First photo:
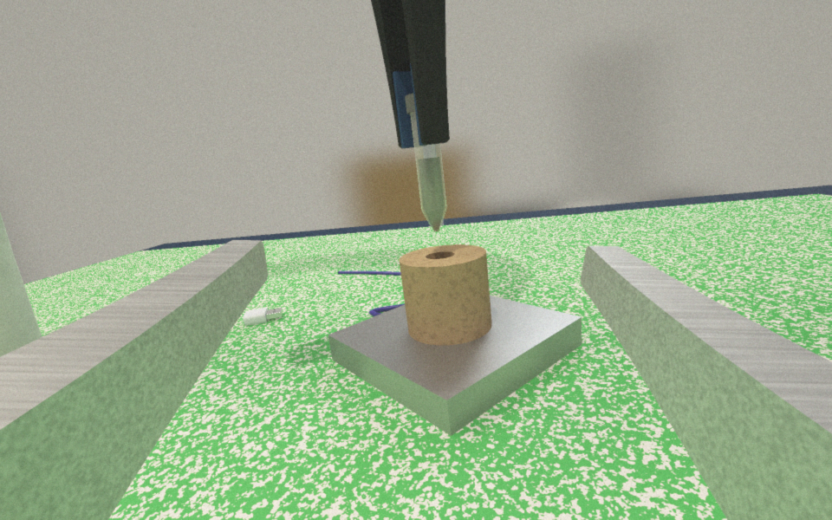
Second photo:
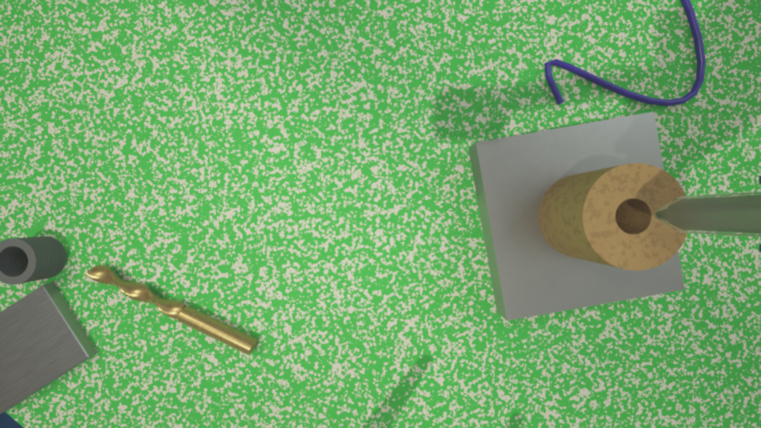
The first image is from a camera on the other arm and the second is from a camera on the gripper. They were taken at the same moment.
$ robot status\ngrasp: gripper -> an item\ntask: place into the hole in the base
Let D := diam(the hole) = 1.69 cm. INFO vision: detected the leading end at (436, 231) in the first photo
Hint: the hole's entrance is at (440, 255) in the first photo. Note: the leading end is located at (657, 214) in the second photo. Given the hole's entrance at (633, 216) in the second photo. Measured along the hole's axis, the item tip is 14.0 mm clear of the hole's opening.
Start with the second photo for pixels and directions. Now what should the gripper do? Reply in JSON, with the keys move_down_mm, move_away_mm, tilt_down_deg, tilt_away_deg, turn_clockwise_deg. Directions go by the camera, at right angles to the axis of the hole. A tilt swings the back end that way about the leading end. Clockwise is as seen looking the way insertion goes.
{"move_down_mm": 0.9, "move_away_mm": 0.0, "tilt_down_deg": 0, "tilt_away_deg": 0, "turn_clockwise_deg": 0}
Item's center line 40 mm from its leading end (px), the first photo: (428, 159)
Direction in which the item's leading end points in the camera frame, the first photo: [0.12, 0.96, 0.24]
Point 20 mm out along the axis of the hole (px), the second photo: (669, 216)
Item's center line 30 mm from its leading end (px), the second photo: (730, 214)
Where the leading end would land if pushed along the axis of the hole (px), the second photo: (633, 214)
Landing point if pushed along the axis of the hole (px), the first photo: (439, 255)
